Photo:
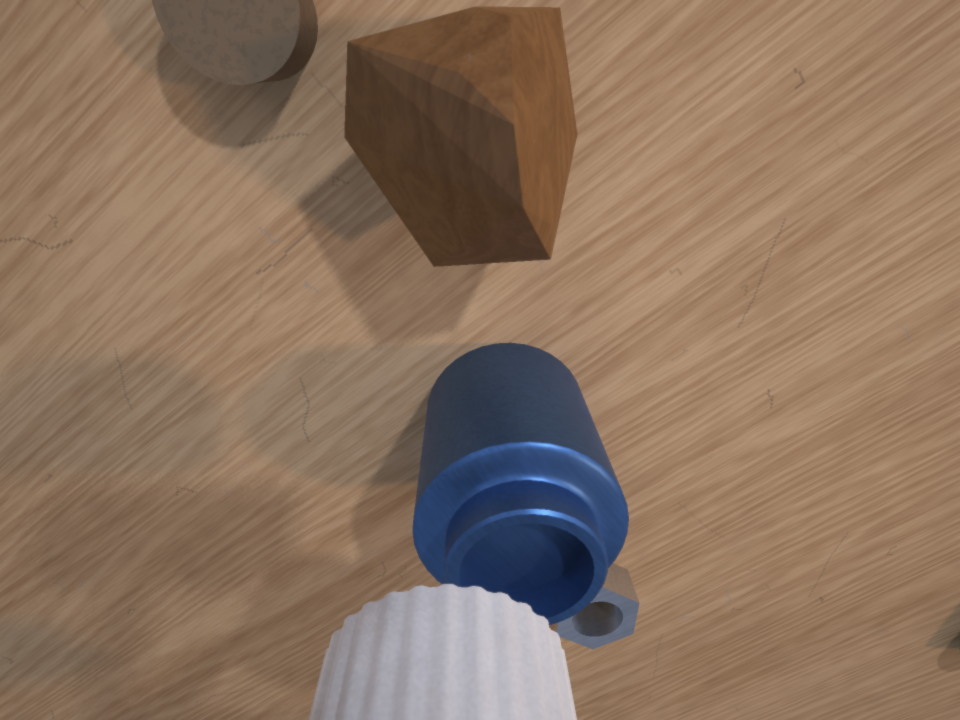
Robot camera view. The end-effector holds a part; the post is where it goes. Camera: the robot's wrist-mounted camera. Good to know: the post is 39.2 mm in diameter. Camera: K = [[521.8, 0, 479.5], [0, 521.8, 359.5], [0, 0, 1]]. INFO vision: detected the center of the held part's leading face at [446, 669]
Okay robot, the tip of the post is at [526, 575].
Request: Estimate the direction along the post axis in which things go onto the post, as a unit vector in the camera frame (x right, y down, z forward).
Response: [-0.03, -0.43, 0.90]
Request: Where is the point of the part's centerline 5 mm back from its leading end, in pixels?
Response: [445, 695]
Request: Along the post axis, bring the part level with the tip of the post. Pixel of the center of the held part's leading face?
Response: [449, 565]
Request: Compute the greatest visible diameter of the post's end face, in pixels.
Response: 158 px
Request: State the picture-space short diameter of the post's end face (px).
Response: 113 px
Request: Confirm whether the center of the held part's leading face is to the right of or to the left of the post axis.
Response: Left
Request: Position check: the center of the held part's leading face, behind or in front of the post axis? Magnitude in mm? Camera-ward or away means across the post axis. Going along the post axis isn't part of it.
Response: In front, 4.4 mm
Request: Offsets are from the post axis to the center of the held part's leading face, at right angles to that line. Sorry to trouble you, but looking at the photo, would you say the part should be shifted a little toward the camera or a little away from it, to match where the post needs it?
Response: away
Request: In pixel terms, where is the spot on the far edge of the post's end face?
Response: [527, 628]
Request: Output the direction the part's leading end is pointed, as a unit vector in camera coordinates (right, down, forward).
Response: [-0.03, -0.43, 0.90]
